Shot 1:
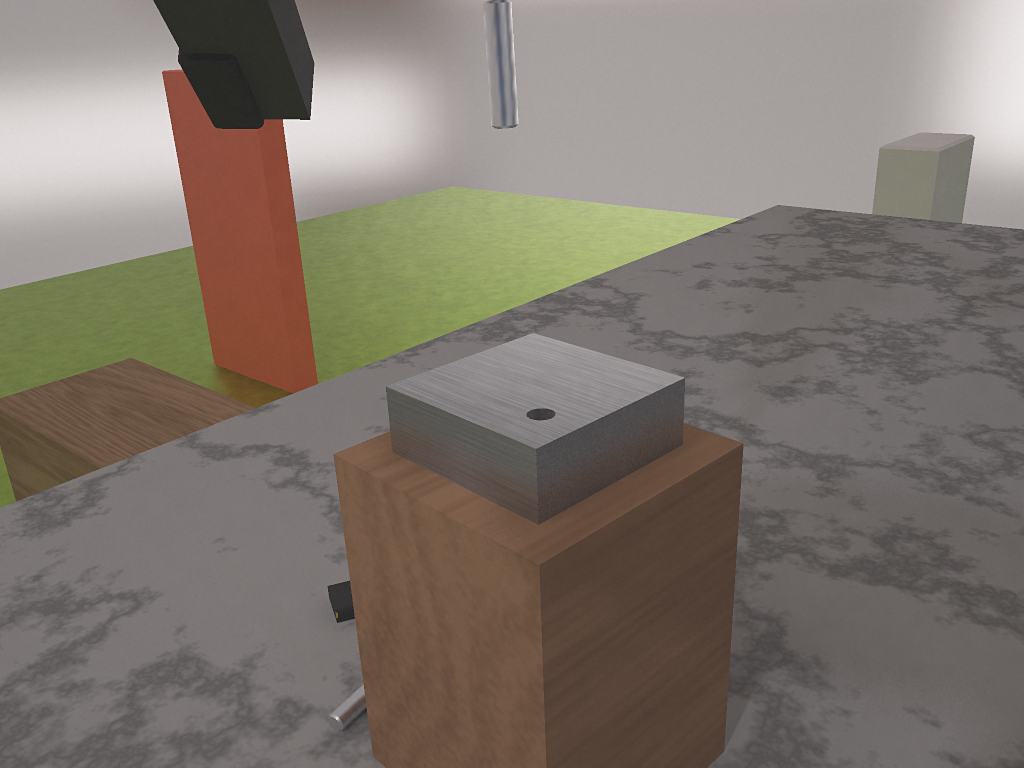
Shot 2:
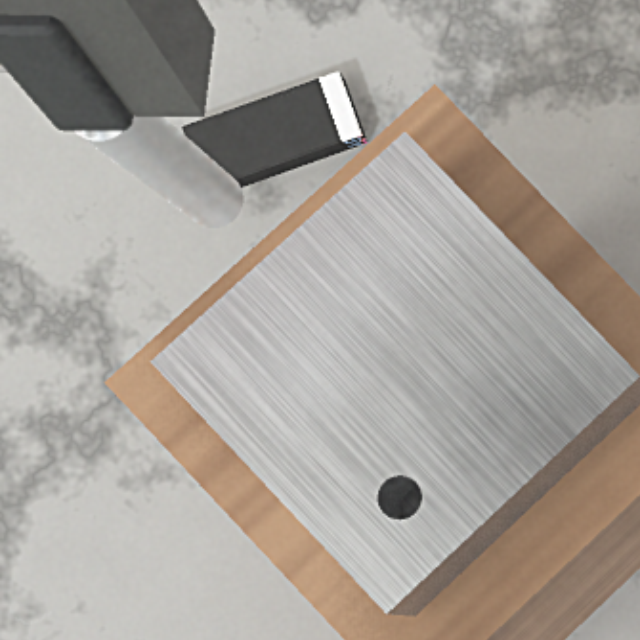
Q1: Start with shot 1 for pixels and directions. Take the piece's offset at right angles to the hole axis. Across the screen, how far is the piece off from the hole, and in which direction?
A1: 6.4 mm to the left
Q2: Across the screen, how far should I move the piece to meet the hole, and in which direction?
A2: 6.4 mm to the right
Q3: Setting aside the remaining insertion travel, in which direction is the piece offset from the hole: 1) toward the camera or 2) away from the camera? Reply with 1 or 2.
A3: 2
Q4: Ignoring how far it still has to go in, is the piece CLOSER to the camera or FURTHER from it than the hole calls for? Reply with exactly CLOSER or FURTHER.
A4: FURTHER
